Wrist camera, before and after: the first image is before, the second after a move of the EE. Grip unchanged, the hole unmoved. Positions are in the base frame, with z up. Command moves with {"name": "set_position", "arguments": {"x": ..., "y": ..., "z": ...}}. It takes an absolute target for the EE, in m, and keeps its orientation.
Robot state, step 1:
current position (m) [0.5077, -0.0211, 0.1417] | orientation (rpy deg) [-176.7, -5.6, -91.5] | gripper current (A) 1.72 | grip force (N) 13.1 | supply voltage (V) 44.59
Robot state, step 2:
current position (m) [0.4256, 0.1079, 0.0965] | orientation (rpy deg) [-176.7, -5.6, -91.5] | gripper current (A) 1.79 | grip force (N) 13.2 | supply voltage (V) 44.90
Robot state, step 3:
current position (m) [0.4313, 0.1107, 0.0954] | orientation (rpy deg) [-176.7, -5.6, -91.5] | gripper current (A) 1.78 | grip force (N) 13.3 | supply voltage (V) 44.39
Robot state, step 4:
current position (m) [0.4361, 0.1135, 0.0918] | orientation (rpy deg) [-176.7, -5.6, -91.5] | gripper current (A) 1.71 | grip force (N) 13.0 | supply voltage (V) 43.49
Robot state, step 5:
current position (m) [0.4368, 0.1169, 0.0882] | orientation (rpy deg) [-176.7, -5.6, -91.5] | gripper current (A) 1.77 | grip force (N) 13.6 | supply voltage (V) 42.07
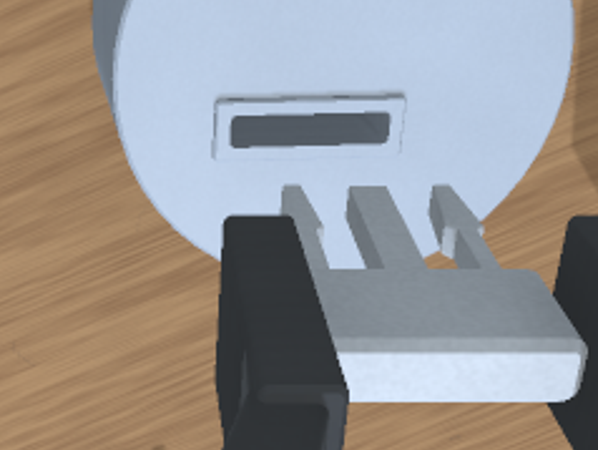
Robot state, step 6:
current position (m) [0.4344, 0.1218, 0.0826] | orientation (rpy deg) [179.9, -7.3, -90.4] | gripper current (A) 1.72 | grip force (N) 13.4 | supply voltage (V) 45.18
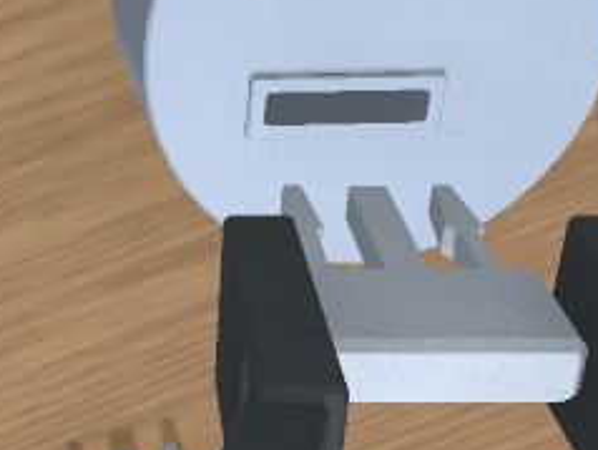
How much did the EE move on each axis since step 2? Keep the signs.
[0.0088, 0.0139, -0.0139]

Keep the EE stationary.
{"name": "set_position", "arguments": {"x": 0.4344, "y": 0.1218, "z": 0.0826}}
